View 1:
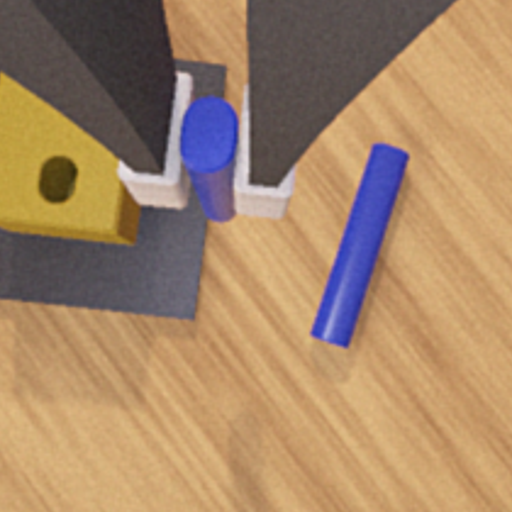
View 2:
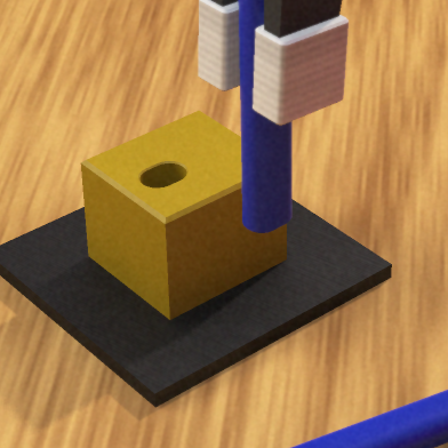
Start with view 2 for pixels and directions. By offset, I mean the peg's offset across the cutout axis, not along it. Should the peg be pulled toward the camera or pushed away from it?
pushed
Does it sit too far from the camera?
No.
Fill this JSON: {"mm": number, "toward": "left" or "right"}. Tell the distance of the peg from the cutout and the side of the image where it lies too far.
{"mm": 23.4, "toward": "right"}
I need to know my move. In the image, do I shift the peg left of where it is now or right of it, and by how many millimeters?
Left of it, 23.4 mm
